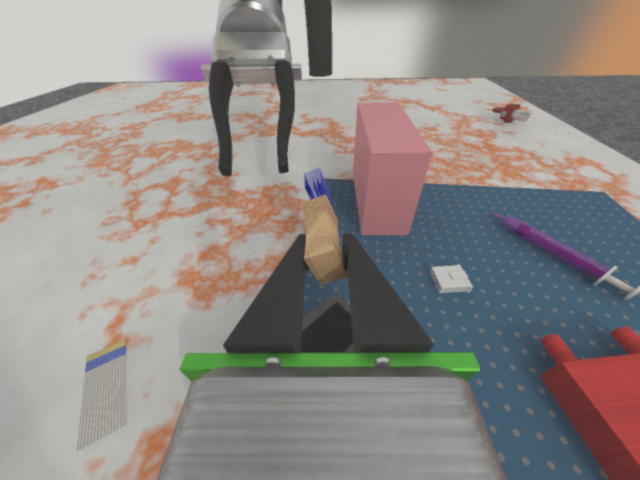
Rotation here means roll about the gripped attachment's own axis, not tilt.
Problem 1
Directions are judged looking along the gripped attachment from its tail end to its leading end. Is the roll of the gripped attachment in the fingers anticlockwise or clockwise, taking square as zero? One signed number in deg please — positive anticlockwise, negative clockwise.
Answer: 19
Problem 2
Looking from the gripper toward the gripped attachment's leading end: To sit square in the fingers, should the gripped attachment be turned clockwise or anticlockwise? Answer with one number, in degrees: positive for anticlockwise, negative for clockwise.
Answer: -19
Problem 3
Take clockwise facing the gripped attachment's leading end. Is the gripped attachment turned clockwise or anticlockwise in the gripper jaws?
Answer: Clockwise
